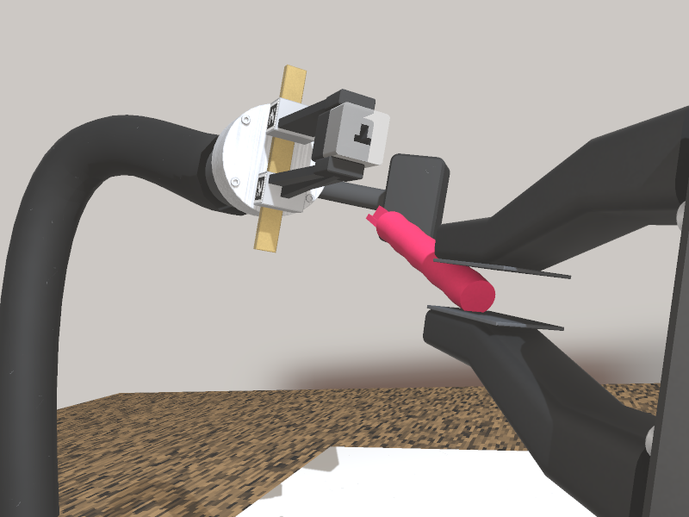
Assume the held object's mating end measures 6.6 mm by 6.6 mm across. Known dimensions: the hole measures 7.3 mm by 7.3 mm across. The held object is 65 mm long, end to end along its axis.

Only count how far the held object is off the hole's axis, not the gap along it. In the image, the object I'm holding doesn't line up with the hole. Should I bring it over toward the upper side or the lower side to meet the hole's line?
upper
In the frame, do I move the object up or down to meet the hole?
up
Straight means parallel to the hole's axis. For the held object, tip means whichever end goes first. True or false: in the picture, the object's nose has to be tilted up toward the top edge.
False
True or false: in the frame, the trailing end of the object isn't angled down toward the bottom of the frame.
False
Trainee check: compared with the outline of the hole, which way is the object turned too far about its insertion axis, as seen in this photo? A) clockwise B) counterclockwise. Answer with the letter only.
A
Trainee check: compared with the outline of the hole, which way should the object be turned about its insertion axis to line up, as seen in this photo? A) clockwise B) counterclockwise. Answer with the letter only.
B
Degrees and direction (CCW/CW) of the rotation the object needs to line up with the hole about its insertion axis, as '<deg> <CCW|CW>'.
16 CCW
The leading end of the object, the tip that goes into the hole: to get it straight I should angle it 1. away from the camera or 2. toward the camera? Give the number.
2
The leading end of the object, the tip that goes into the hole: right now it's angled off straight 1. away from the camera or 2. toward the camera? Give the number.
1
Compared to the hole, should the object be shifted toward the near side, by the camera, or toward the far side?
Toward the far side, 8.0 mm.
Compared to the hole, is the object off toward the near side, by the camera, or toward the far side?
Toward the near side, 8.0 mm.
